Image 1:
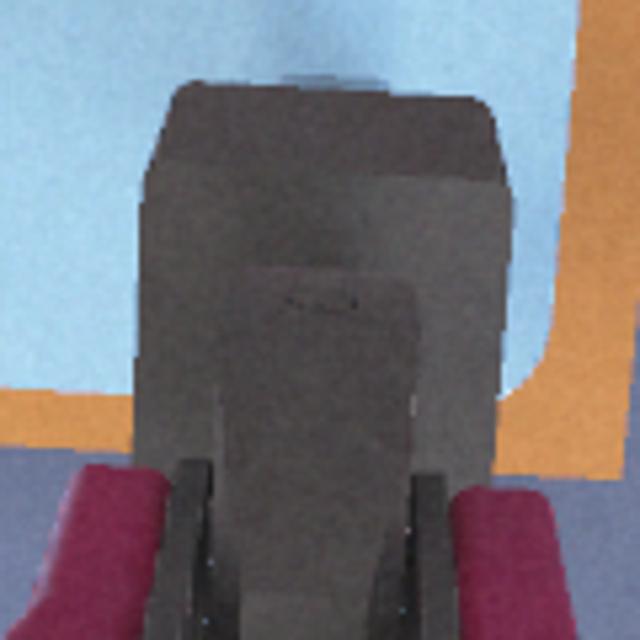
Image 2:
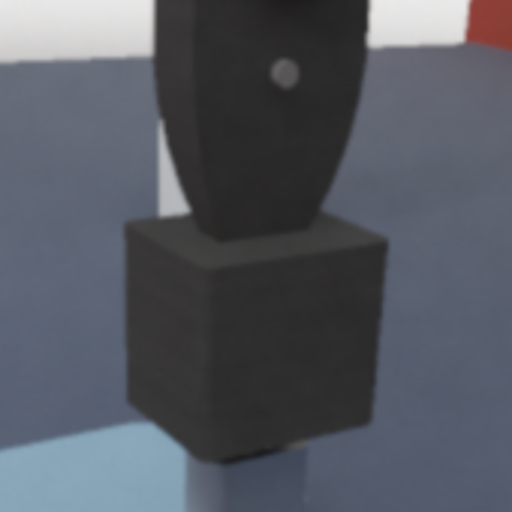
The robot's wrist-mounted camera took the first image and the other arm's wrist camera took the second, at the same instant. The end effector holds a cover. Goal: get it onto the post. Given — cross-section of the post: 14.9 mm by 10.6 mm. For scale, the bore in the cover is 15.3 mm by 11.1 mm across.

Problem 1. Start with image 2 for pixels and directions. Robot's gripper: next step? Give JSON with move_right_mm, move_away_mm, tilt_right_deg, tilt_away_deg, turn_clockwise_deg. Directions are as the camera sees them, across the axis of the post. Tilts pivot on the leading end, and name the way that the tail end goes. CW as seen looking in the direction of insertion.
{"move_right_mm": 0.0, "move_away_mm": 0.0, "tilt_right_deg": 0, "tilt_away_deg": 0, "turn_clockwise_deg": 0}
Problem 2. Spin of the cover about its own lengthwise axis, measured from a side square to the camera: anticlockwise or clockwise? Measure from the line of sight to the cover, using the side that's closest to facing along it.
anticlockwise
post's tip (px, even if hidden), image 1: (324, 258)
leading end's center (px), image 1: (323, 273)
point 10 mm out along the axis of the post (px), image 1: (322, 296)
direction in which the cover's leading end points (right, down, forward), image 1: [0.01, -0.30, 0.95]
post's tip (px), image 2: (246, 440)
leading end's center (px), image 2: (247, 412)
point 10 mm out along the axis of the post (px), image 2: (249, 372)
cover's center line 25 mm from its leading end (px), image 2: (254, 230)
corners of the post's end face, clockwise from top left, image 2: (179, 436), (272, 415), (314, 444), (218, 467)
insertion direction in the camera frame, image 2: [-0.02, 0.89, 0.45]
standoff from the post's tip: 4.2 mm
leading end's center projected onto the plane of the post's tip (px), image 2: (246, 440)
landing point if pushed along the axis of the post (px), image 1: (324, 258)
